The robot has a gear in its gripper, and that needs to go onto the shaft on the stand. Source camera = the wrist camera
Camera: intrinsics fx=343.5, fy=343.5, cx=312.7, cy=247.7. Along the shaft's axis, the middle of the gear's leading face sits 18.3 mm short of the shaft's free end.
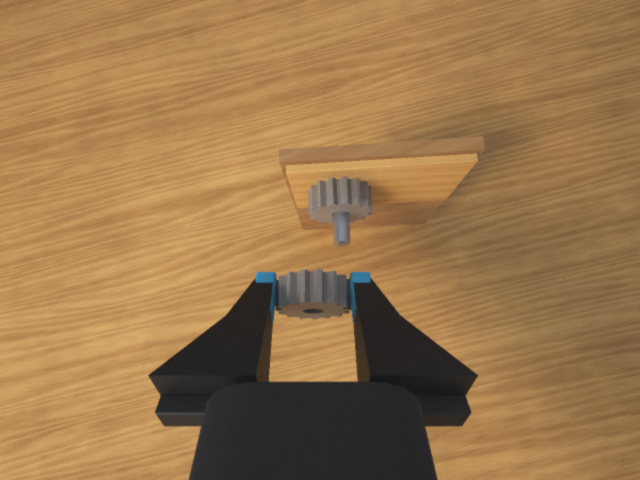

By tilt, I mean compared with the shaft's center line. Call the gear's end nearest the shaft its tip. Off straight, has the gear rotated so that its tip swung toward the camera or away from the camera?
Away from the camera
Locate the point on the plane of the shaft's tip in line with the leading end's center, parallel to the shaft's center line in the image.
x=312, y=238
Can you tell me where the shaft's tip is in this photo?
x=342, y=245
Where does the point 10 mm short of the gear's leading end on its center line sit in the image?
x=313, y=305
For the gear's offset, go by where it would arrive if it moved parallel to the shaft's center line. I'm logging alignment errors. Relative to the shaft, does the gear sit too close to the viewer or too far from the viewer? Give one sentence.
It sits too close to the viewer.
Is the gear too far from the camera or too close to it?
Too close to the camera, by 14 mm.
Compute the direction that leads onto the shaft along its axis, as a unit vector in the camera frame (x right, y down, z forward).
[-0.03, -0.97, 0.23]
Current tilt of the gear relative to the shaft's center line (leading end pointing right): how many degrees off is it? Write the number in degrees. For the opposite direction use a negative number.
1
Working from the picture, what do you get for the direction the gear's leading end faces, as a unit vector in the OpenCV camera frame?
[0.00, -0.92, 0.40]
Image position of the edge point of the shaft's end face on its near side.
x=342, y=244
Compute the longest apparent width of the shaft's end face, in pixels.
12 px
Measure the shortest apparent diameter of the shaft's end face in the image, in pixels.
3 px
